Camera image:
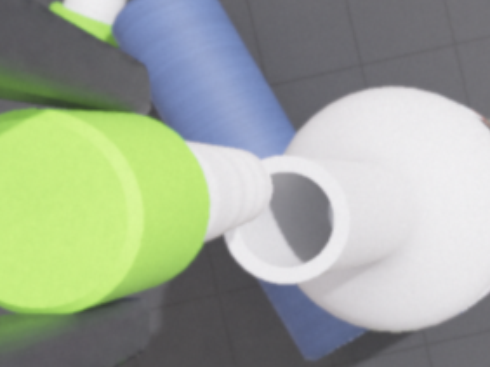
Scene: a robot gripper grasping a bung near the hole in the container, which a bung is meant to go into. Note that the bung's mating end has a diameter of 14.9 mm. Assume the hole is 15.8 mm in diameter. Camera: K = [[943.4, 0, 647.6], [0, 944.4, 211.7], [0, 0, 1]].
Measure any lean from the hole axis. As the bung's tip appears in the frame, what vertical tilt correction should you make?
Tip tilted down
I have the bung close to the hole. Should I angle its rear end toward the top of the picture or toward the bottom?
Top
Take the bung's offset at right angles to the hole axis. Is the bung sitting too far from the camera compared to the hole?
Yes
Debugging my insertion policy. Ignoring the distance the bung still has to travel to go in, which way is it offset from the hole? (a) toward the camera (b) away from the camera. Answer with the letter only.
b
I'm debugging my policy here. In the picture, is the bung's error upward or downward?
Upward
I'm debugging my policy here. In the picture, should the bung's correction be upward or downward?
Downward
